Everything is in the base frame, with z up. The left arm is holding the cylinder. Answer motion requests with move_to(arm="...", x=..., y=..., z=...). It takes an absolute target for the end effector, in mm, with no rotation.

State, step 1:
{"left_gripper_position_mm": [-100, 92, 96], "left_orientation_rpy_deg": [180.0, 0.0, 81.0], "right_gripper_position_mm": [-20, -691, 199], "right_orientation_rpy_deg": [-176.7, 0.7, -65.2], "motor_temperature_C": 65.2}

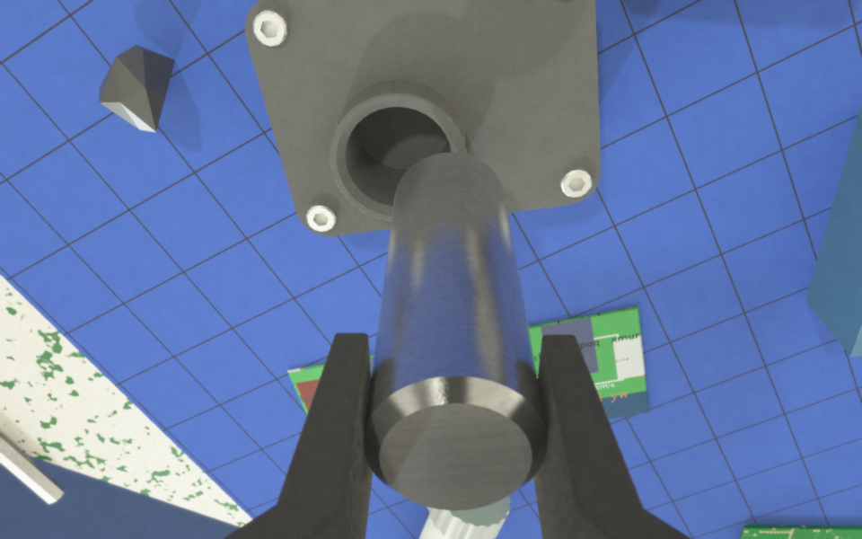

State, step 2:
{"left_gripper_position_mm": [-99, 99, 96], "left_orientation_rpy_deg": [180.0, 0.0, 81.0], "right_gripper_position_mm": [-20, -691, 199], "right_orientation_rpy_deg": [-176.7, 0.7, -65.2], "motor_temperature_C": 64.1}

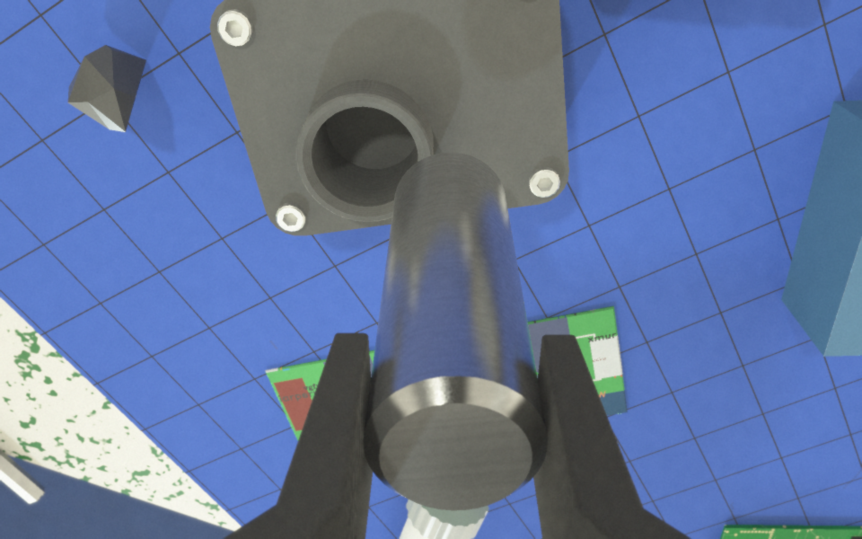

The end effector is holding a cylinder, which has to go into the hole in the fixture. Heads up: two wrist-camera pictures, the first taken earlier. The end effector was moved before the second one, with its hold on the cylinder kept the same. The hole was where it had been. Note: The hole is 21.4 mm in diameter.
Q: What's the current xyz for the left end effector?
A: [-99, 99, 96]

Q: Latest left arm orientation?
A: [180.0, 0.0, 81.0]

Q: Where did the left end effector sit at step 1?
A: [-100, 92, 96]

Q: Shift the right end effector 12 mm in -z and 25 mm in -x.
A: move_to(arm="right", x=-45, y=-691, z=187)
